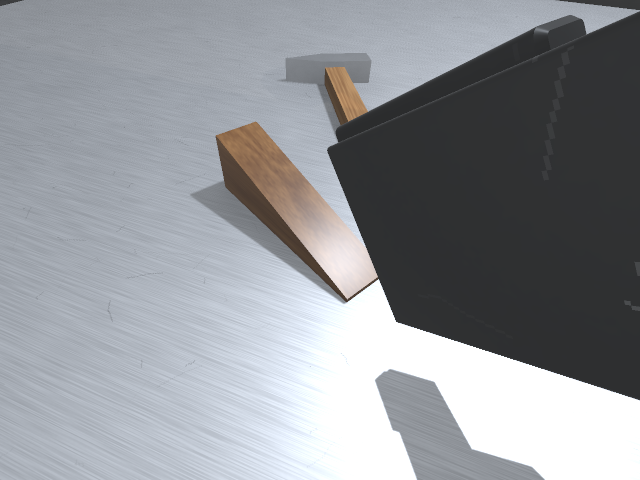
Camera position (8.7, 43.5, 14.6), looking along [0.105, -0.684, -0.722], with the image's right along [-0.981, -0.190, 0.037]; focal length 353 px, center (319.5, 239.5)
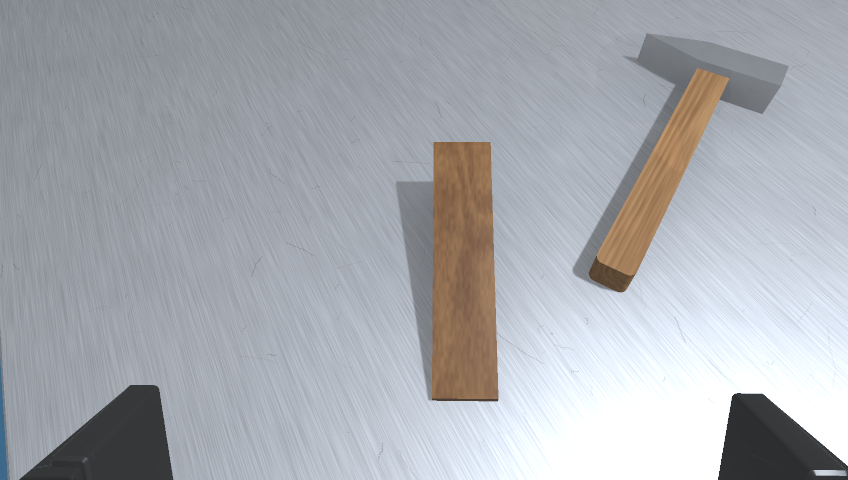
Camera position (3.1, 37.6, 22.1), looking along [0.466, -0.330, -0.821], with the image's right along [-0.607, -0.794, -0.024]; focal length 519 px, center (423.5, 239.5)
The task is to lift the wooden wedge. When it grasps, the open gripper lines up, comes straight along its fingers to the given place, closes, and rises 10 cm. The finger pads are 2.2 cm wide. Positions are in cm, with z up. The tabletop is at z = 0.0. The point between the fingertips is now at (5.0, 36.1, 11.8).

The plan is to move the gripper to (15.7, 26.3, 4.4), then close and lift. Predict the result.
The fingers miss it, and close on air.

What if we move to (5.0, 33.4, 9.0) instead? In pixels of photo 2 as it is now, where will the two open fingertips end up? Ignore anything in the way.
(319, 400) and (737, 406)

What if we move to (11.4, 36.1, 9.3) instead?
(121, 279) and (481, 281)
